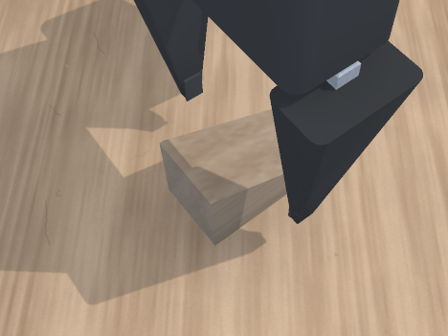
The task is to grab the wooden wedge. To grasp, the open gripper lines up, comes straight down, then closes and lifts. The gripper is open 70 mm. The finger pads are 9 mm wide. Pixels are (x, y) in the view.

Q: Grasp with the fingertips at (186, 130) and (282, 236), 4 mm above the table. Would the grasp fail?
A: No
